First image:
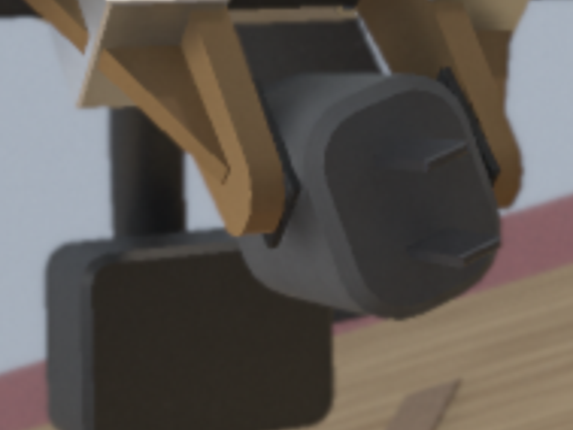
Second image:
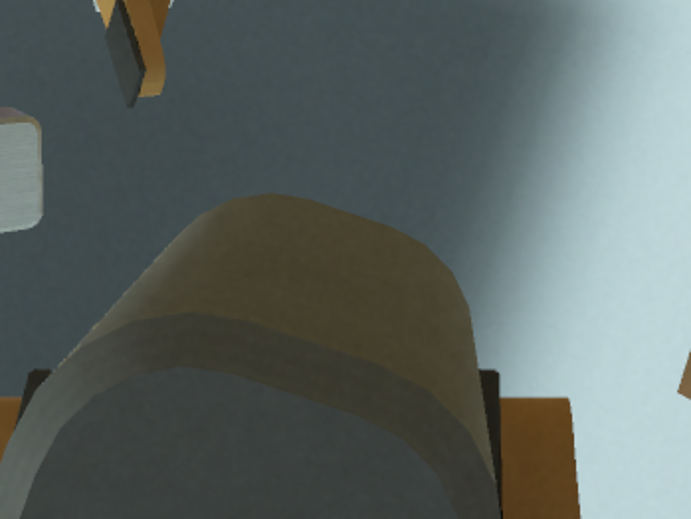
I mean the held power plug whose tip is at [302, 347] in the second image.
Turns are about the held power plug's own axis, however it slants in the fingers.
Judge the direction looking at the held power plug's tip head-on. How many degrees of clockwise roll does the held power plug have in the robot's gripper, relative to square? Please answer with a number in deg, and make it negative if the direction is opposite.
-19
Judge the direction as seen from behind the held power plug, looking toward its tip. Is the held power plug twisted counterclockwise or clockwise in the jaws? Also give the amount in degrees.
Clockwise, 19 deg
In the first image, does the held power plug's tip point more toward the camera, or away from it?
Toward
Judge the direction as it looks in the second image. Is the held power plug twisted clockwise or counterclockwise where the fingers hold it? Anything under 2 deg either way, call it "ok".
Clockwise
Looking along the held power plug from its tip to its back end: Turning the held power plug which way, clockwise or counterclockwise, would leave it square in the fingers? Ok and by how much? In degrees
Clockwise, 19 deg
